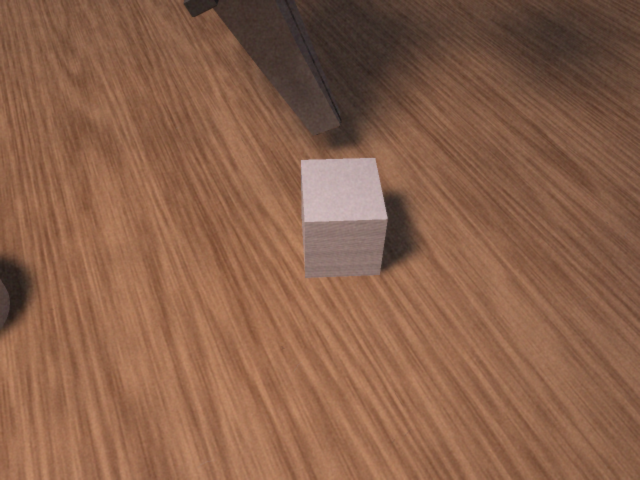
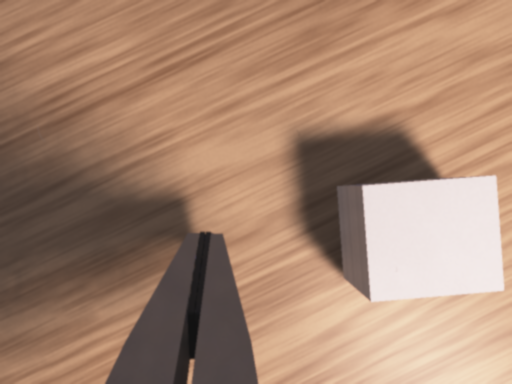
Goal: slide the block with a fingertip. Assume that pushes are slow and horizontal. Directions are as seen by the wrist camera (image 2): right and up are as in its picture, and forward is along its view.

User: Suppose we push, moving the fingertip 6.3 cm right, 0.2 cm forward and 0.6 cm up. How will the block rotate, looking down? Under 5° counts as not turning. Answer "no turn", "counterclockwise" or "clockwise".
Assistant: no turn

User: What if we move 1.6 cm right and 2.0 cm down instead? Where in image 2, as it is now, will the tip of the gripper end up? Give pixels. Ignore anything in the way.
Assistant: (259, 316)

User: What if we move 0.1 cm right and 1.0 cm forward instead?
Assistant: (212, 247)
